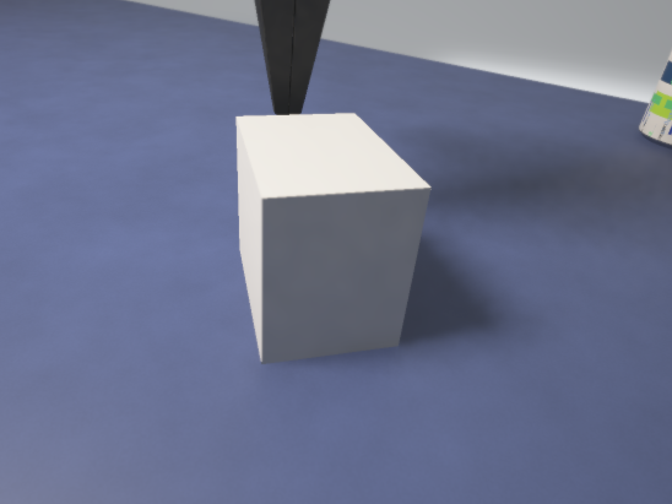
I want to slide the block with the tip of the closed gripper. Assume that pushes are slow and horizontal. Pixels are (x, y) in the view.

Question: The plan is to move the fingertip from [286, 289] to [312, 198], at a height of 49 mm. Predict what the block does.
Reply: It slides along with almost no turn.
